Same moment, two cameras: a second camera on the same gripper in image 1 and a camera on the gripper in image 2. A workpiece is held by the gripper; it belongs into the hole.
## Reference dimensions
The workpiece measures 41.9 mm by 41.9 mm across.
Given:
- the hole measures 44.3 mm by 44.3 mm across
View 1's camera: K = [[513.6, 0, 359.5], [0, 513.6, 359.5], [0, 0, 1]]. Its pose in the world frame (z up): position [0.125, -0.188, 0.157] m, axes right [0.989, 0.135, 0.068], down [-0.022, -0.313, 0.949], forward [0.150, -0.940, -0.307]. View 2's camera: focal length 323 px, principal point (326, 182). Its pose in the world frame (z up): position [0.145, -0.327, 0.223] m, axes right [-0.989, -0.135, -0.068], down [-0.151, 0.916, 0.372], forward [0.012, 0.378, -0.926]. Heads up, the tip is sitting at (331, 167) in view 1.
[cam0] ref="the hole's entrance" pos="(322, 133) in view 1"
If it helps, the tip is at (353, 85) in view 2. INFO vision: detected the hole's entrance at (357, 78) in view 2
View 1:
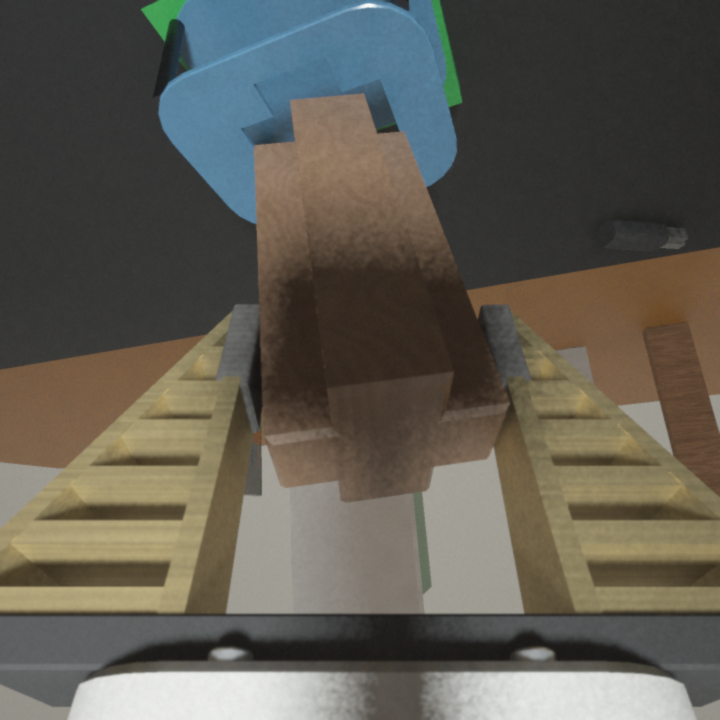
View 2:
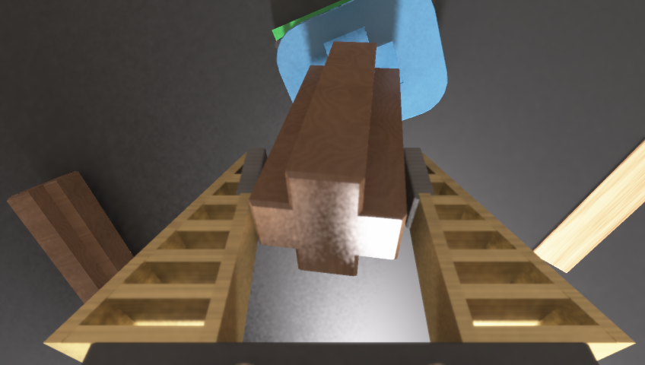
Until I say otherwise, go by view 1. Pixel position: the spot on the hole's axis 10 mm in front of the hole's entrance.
(322, 158)
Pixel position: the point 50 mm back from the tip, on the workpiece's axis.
(355, 285)
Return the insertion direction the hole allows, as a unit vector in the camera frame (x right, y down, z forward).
[-0.02, -0.91, 0.42]
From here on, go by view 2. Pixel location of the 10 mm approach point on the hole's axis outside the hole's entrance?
(358, 82)
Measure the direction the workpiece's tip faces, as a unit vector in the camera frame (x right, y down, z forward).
[0.14, -0.66, 0.73]
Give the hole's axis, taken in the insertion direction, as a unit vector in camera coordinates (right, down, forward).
[0.02, -0.49, 0.87]
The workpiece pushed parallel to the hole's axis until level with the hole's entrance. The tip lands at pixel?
(352, 79)
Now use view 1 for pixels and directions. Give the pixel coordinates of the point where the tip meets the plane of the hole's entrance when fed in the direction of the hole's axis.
(331, 132)
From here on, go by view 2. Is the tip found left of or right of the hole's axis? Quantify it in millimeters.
left, 2.8 mm
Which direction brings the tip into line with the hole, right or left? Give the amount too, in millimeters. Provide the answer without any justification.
right, 2.8 mm
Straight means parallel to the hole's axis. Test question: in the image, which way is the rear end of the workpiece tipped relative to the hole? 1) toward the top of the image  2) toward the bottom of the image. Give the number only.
2
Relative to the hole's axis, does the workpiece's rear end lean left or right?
left
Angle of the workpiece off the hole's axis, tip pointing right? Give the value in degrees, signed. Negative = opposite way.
7.1
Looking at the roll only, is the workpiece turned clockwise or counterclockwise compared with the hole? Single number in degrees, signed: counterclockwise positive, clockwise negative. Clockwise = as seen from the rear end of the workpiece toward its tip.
-20.8
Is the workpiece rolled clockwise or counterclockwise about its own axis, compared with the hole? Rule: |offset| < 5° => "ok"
clockwise
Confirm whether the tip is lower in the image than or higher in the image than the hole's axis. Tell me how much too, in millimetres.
lower, 0.6 mm
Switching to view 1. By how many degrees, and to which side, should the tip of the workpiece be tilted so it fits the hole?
6.3° to the right
